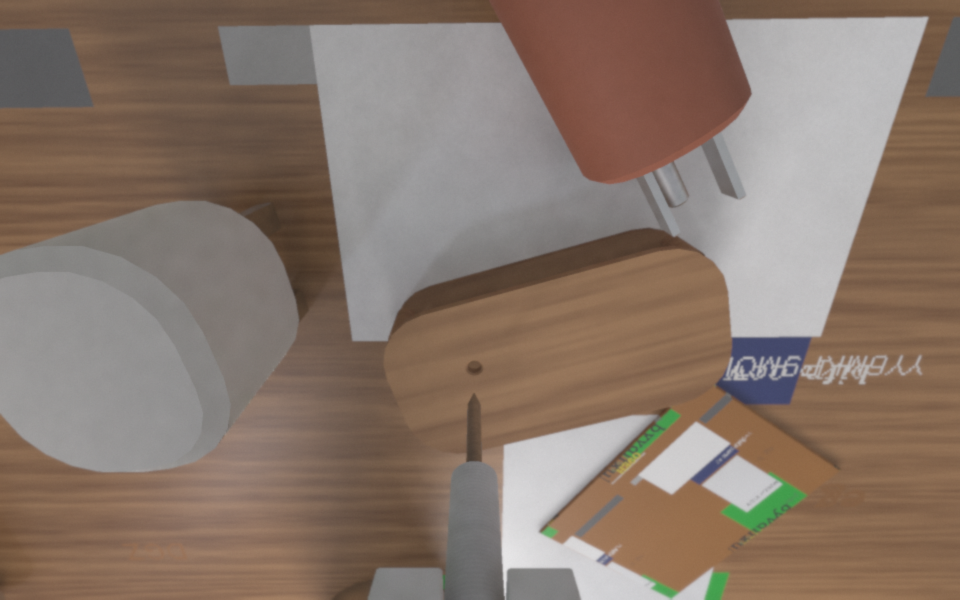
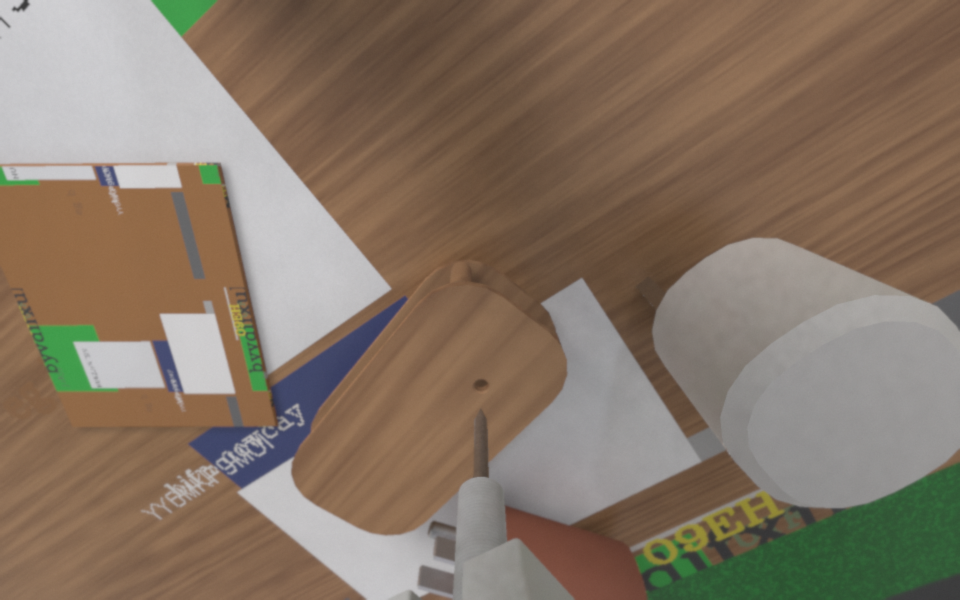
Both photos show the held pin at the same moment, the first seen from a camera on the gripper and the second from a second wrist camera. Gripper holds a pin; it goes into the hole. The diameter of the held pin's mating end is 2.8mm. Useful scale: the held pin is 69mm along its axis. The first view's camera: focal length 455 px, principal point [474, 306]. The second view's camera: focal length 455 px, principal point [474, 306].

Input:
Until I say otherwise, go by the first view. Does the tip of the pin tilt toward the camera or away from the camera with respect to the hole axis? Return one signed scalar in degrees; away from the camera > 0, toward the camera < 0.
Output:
-1

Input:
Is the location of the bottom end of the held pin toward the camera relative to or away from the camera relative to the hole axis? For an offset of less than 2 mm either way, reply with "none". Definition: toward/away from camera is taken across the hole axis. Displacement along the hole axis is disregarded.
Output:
none
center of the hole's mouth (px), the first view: [474, 367]
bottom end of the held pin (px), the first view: [474, 393]
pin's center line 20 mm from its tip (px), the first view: [474, 461]
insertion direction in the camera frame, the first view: [0.00, -0.41, 0.91]
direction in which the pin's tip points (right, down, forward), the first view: [0.00, -0.42, 0.91]
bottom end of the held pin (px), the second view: [480, 409]
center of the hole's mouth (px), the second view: [481, 386]
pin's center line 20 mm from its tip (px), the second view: [481, 477]
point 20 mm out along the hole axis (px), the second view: [482, 443]
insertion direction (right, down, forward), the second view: [0.00, -0.40, 0.92]
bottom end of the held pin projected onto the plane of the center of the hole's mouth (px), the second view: [480, 384]
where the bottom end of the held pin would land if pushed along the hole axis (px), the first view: [474, 369]
